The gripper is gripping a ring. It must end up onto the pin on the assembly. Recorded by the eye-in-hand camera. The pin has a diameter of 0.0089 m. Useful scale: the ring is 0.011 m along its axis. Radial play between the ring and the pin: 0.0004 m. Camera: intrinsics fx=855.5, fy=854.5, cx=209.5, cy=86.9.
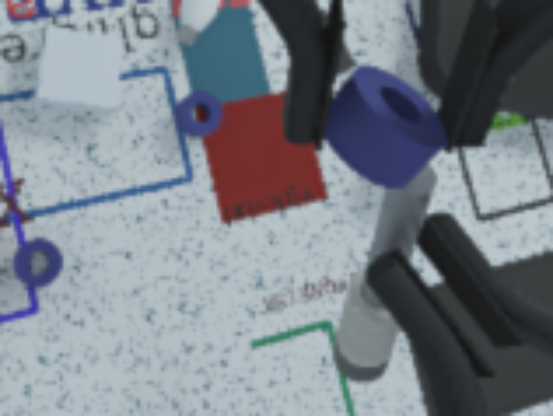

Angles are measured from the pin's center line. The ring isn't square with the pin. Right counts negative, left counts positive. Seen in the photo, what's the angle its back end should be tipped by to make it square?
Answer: 25°
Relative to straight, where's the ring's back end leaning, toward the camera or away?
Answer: It's leaning away from the camera.
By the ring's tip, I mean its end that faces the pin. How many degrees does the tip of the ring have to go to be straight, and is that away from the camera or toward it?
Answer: 25°, away from the camera
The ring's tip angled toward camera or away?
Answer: toward
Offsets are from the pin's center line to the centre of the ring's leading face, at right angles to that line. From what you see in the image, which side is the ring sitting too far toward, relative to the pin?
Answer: The left
